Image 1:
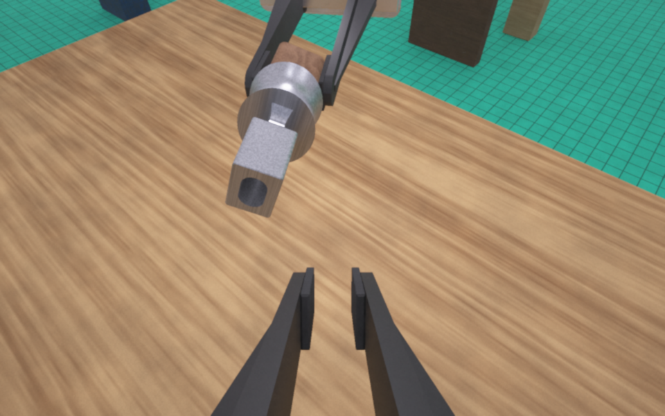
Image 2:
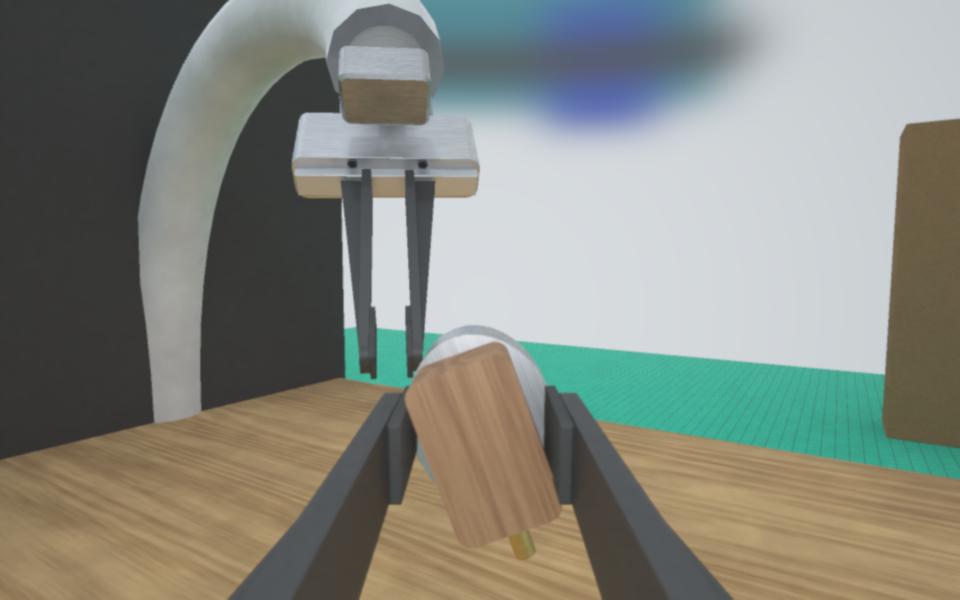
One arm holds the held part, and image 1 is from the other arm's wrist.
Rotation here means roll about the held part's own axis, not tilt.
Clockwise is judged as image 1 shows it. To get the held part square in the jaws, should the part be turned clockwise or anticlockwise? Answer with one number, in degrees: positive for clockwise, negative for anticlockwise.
-20
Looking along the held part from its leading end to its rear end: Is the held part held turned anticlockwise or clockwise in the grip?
clockwise
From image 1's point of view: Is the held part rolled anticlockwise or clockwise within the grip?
clockwise
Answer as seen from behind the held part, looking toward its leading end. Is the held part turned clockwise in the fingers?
no
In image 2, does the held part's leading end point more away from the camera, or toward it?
away
